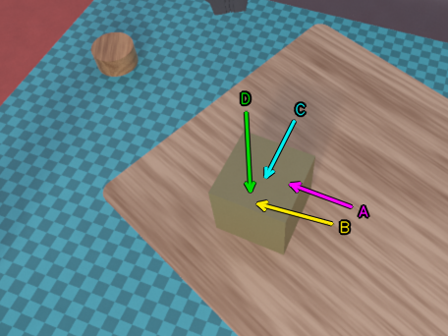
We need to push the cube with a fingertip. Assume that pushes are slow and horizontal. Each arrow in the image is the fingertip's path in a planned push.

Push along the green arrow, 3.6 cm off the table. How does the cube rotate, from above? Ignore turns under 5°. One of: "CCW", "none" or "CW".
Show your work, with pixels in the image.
The push goes from [246, 112] to [250, 190].
In the image, it goes mostly down.
The center of mass is at [263, 193].
The push's line passes left of the center of mass.
Pushing down, left of the center of mass, turns it counterclockwise.
Answer: CCW
